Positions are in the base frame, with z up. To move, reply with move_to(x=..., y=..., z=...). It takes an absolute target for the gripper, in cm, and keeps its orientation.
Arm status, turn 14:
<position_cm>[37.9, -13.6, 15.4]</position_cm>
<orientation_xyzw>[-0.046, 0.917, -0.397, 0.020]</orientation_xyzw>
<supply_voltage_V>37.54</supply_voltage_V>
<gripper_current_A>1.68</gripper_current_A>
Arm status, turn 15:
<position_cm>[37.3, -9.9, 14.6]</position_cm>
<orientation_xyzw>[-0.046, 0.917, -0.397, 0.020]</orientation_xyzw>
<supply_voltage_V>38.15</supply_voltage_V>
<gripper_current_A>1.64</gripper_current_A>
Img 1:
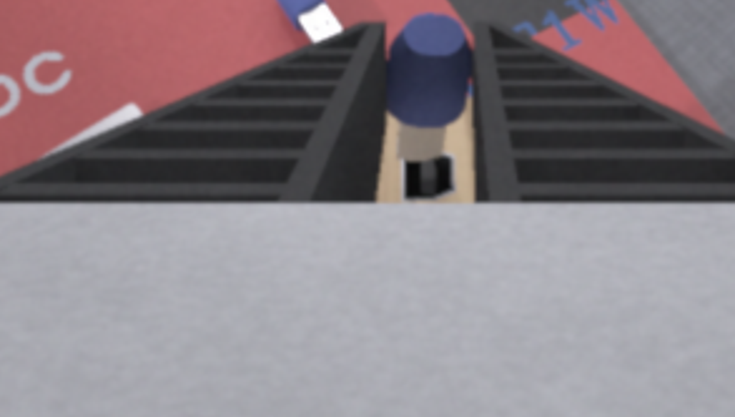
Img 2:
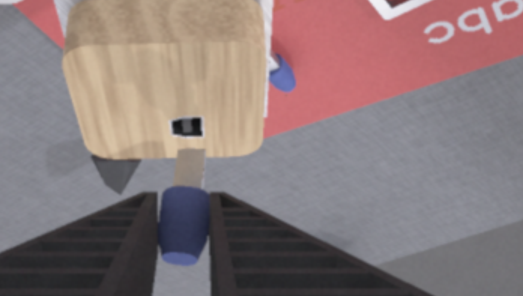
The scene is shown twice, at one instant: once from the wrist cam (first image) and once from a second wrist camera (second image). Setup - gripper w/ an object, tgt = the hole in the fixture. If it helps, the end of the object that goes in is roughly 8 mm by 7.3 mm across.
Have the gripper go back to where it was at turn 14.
move_to(x=37.9, y=-13.6, z=15.4)
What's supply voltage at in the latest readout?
38.15 V
